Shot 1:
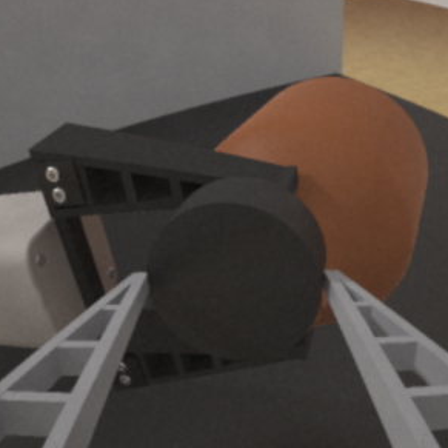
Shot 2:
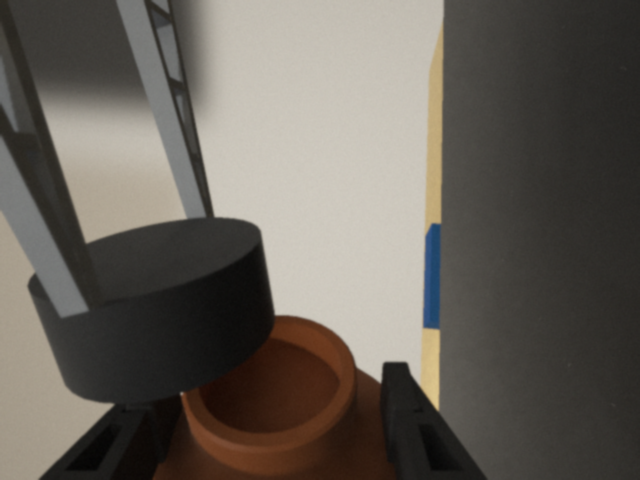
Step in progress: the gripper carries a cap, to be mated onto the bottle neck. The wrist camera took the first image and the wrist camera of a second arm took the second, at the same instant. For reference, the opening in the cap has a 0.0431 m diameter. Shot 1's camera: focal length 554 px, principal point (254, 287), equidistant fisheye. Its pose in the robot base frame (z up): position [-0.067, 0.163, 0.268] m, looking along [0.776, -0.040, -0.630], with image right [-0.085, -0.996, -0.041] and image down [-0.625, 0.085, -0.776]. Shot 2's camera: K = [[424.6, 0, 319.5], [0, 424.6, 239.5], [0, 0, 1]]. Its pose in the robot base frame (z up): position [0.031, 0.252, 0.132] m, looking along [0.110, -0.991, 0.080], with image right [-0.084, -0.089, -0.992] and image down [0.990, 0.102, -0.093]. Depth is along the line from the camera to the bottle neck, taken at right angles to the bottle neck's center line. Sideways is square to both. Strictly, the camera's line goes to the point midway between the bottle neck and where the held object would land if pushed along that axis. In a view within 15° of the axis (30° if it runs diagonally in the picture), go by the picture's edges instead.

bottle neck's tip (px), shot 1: (261, 293)
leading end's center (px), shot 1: (246, 252)
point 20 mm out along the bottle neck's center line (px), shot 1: (239, 329)
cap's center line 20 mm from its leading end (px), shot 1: (232, 285)
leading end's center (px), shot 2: (175, 333)
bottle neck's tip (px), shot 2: (271, 369)
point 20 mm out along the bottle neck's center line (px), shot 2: (264, 306)
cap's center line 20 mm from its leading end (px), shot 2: (155, 255)
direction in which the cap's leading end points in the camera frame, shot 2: [0.12, 0.94, 0.33]
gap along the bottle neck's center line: 10.3 mm
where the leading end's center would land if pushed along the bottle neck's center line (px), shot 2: (183, 364)
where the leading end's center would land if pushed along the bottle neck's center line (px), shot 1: (258, 236)

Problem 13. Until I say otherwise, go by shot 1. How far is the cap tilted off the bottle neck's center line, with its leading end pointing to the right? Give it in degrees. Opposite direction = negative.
-6

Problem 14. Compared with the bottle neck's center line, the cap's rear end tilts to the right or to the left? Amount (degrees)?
right, 6 deg

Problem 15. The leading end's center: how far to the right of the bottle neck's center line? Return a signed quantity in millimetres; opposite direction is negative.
-10.8

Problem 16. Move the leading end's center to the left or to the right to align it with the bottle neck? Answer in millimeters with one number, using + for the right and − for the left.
+10.8

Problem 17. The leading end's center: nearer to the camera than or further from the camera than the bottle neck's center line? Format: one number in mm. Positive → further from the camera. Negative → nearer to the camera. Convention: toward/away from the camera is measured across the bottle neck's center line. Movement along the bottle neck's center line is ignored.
-19.3

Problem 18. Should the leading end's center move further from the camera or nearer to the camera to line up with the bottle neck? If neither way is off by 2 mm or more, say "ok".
further

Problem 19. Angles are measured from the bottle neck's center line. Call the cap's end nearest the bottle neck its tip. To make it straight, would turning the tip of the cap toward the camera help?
Yes

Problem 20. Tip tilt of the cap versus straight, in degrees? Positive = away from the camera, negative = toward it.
+11°

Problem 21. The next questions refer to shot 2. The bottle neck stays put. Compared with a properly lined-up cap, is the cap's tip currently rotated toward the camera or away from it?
The tip is rotated 12° toward the camera.
